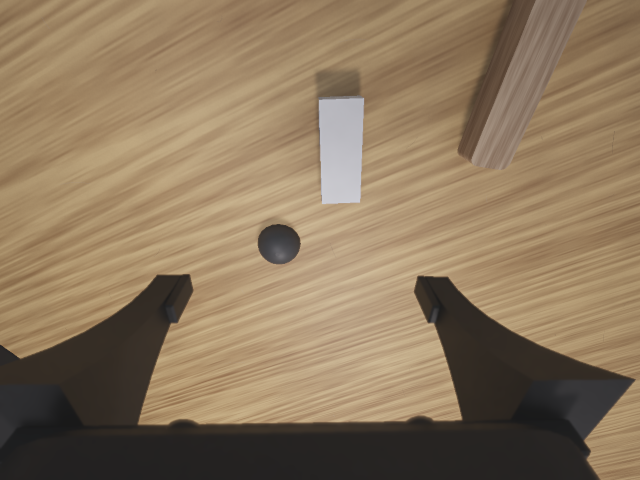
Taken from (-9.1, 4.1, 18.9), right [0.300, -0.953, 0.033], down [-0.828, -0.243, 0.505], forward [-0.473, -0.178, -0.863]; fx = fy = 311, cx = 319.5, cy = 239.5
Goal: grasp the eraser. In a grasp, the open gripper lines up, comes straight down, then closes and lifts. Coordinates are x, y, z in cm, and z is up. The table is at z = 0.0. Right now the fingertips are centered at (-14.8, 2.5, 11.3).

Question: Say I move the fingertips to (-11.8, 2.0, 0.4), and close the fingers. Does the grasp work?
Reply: Yes.
